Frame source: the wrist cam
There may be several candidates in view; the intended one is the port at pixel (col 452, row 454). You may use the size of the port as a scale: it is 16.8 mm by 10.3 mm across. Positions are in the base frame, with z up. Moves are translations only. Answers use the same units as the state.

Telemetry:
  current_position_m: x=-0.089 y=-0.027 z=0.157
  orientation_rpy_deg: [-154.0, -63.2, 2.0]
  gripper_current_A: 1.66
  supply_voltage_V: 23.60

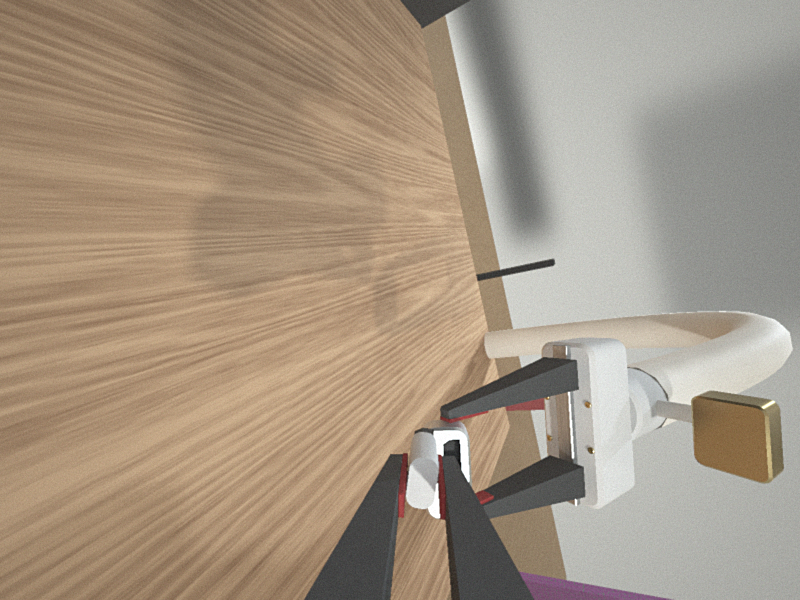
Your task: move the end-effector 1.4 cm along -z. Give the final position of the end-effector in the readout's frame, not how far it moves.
x=-0.089 y=-0.027 z=0.143
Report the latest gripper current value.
1.66 A
